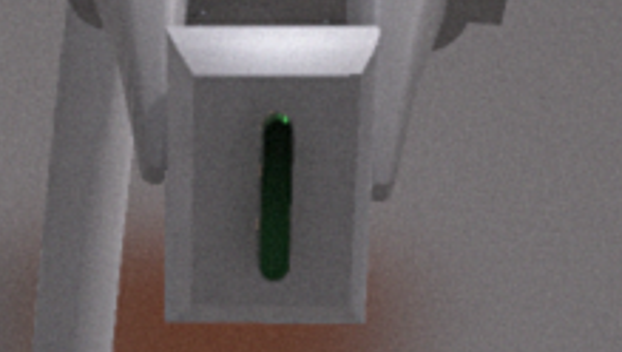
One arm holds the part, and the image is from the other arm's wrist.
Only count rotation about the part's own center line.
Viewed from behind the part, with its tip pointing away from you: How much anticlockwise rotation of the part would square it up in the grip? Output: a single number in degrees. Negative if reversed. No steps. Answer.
4
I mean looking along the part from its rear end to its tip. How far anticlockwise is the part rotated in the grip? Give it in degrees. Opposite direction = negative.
-4
